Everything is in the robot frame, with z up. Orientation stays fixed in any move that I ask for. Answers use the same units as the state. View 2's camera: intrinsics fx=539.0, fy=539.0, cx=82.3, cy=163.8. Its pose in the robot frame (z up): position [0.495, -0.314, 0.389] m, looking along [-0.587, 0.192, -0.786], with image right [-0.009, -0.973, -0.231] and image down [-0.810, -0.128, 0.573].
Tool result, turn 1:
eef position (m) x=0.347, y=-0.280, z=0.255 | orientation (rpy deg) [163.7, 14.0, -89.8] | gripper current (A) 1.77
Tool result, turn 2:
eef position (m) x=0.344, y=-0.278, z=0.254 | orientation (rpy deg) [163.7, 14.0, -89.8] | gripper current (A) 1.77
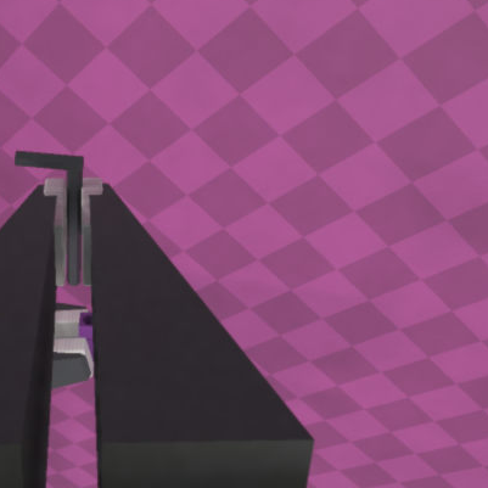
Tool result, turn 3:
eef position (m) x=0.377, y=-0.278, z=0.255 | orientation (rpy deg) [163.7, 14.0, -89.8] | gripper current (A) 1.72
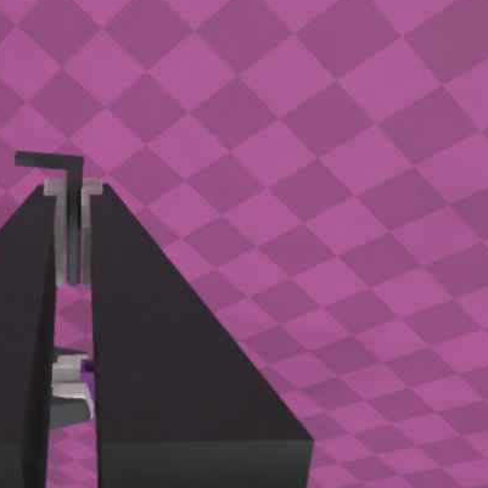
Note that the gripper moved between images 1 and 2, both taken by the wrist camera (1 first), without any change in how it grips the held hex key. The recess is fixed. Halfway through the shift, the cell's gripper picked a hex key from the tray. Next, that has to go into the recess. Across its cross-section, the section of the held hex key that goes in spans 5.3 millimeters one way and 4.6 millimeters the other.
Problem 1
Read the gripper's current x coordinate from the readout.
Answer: 0.377
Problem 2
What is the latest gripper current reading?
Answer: 1.72 A
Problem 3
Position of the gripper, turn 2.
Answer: x=0.344, y=-0.278, z=0.254
